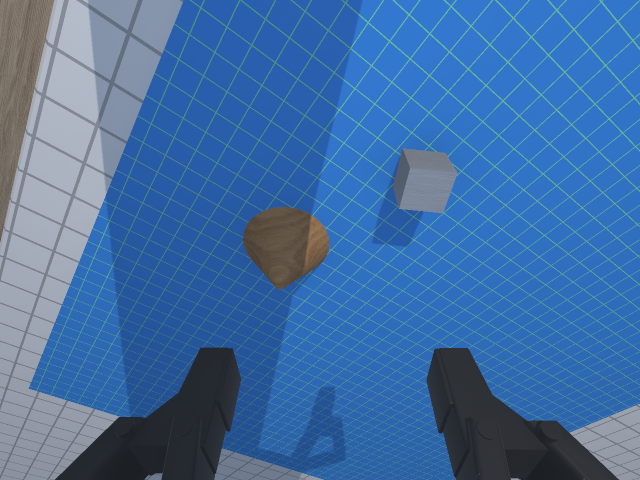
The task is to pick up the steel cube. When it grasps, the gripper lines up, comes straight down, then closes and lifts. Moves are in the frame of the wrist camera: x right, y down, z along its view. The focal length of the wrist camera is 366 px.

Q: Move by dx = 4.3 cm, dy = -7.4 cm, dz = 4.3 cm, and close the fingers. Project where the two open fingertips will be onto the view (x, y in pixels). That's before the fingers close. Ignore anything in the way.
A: (357, 160) and (498, 158)

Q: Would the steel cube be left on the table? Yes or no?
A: No
